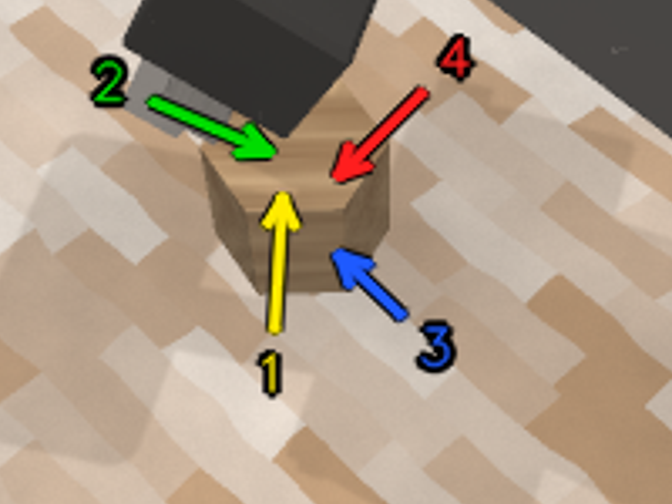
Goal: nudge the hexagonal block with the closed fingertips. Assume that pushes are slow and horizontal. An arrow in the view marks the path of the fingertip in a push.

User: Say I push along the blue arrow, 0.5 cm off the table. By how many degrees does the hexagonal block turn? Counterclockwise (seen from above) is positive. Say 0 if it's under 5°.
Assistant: 0
